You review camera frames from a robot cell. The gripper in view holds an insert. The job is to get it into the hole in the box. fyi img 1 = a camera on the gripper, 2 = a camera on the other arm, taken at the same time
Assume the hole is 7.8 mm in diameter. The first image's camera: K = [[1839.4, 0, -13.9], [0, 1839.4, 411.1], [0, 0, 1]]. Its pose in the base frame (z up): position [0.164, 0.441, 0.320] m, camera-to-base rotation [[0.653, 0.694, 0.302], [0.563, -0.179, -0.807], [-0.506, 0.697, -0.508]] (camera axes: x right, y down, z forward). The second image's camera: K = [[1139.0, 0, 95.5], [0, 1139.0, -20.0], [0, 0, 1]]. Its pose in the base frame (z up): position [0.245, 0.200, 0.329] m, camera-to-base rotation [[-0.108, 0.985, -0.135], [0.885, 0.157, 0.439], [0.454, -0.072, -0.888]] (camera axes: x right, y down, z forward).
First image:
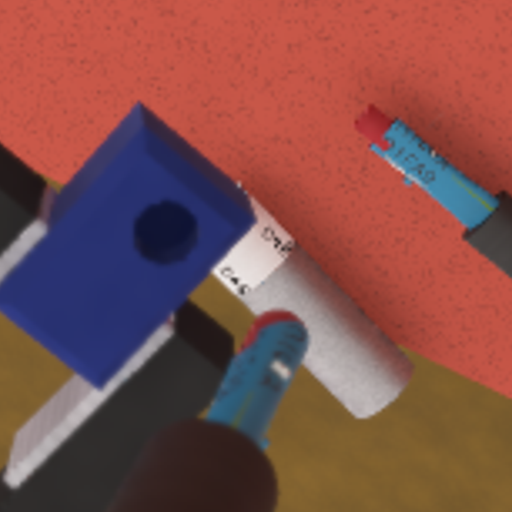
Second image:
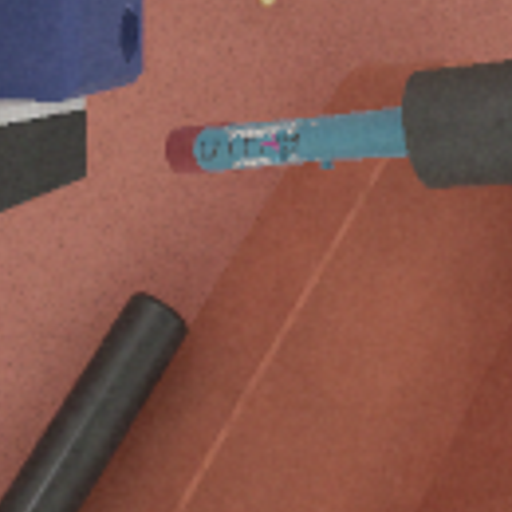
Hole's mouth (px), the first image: (166, 233)
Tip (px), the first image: (280, 334)
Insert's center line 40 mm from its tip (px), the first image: (200, 495)
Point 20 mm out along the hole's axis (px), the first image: (175, 283)
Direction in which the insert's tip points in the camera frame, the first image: [0.33, -0.44, 0.84]
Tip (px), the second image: (178, 151)
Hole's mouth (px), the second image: (130, 34)
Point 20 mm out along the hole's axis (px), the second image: (264, 37)
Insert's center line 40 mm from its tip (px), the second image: (445, 127)
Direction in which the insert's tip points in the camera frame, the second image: [-0.79, 0.16, 0.60]
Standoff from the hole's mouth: 7 mm
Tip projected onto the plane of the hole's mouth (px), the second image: (131, 148)
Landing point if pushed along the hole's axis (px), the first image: (273, 315)
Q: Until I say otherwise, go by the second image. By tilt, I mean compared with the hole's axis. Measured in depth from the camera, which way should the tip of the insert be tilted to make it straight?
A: Toward the camera
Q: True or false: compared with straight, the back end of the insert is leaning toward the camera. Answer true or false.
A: true
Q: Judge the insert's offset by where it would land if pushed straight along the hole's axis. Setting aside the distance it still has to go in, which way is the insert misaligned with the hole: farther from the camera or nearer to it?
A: Farther
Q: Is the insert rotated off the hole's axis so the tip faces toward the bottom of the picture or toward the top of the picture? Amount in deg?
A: Down, 8°
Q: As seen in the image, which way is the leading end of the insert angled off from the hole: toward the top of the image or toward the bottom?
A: bottom
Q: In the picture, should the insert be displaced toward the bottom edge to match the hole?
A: No
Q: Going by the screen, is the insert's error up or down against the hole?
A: The error is down on the screen.
